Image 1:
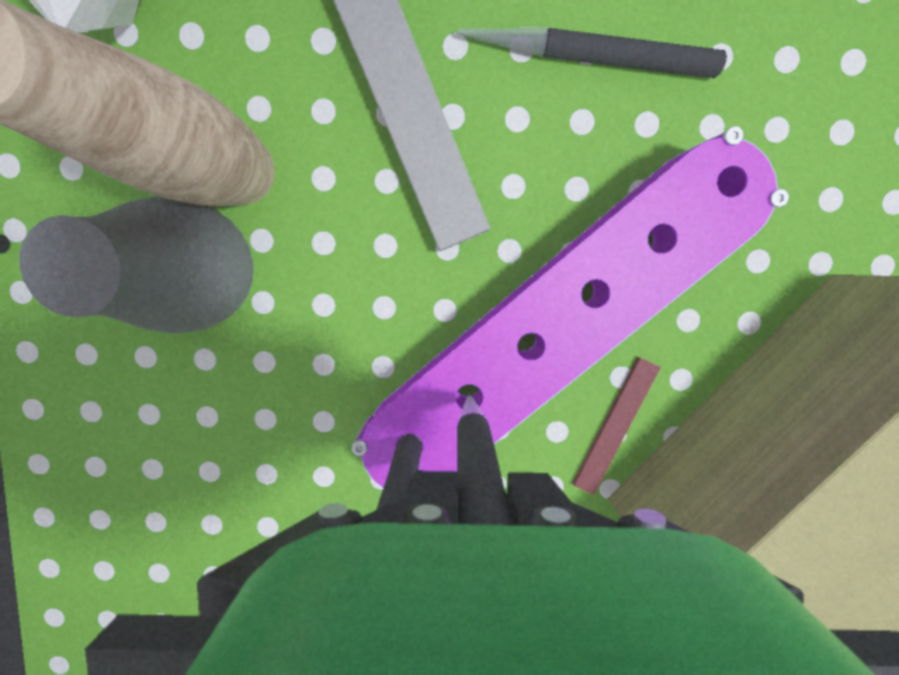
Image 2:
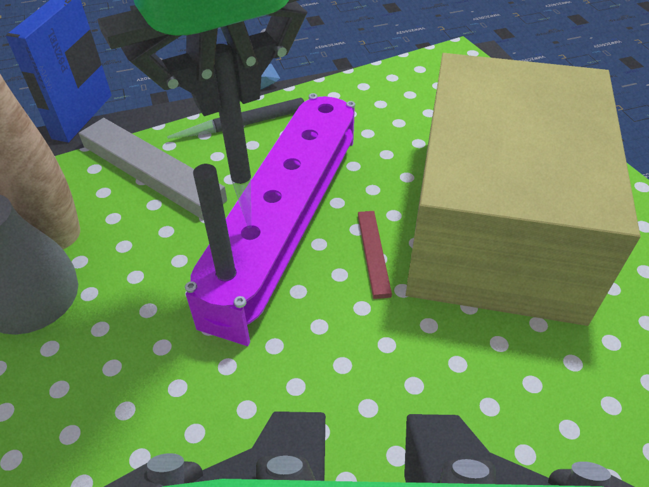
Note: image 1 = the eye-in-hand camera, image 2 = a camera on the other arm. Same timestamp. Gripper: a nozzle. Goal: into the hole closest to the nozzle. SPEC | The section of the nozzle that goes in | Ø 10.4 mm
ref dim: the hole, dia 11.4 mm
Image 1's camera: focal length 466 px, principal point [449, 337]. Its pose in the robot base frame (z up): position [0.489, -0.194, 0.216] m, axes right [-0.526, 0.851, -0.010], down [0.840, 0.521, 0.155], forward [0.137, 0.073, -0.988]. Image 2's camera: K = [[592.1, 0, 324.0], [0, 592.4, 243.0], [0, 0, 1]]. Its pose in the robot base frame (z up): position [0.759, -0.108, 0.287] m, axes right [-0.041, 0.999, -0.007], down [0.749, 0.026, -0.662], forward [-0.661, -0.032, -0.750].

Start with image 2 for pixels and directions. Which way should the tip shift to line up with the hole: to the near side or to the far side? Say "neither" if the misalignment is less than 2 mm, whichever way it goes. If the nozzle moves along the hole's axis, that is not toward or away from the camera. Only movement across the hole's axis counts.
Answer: neither
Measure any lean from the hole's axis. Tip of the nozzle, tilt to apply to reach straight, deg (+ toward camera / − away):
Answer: -2°
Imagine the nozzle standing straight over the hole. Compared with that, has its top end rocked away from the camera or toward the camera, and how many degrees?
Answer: Away from the camera, 2 degrees.
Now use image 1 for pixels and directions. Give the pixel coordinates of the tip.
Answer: [469, 398]
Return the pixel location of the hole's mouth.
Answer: [469, 397]
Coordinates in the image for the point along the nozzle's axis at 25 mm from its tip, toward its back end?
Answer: [471, 417]
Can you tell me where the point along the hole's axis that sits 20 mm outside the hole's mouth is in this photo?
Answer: [471, 413]
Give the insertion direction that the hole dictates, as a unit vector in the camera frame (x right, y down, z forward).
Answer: [0.01, -0.16, 0.99]
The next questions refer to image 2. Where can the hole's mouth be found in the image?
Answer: [250, 232]
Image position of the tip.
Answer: [249, 226]
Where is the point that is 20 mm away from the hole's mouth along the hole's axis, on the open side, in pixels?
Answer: [246, 207]
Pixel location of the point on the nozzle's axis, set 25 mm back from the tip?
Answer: [243, 194]
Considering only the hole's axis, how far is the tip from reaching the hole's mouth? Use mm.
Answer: 4.0 mm
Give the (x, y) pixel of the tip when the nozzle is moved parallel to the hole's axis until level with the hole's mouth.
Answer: [250, 231]
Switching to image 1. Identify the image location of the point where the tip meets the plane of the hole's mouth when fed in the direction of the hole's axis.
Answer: [469, 395]
